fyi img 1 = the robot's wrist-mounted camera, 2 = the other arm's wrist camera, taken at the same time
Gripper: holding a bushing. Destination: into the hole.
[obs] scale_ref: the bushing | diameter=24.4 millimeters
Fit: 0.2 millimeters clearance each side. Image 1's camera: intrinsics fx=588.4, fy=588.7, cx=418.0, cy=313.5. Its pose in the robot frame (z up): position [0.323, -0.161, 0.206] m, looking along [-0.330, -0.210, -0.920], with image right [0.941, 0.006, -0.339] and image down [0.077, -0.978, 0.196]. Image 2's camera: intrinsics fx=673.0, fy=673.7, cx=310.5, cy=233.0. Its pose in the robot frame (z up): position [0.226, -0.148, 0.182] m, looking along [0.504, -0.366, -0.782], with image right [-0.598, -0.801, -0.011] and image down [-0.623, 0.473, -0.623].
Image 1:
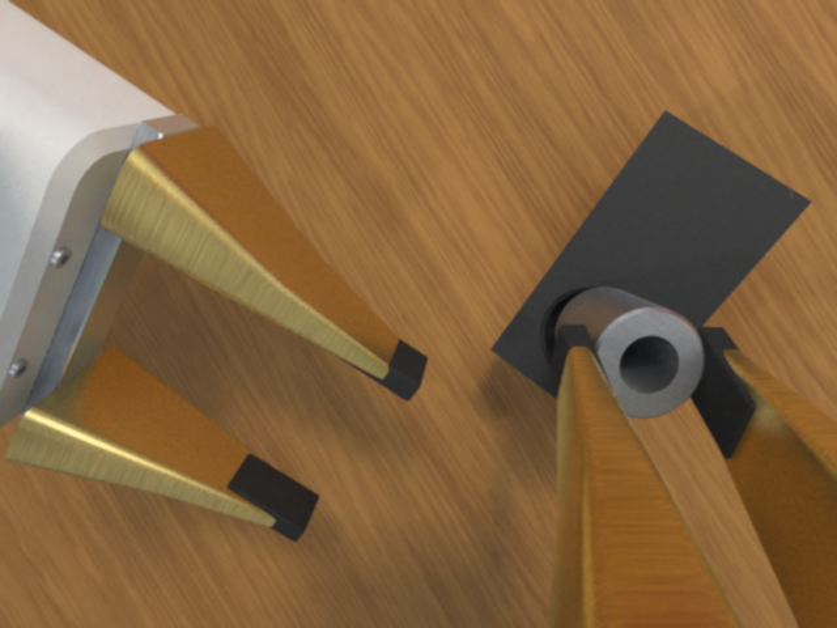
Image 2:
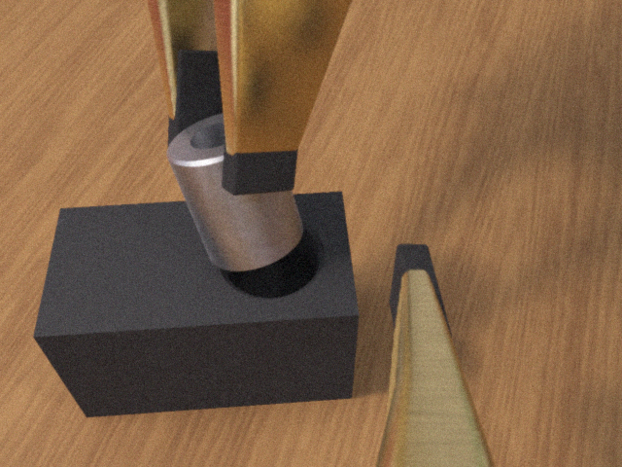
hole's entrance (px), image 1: (590, 336)
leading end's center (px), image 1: (601, 333)
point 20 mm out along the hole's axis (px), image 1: (584, 356)
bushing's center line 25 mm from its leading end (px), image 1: (640, 359)
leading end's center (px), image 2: (255, 239)
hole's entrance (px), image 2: (271, 254)
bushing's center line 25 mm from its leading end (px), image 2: (223, 152)
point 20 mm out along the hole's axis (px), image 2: (266, 201)
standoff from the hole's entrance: 5 mm
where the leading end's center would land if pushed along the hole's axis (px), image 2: (257, 250)
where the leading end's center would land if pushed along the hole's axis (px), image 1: (602, 329)

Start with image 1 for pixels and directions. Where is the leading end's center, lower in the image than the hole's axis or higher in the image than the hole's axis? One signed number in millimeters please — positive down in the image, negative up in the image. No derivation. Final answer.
-2

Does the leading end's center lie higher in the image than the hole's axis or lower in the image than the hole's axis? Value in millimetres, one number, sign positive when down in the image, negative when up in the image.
-2

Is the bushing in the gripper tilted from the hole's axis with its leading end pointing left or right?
left

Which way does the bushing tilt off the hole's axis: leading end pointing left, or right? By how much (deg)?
left, 22°
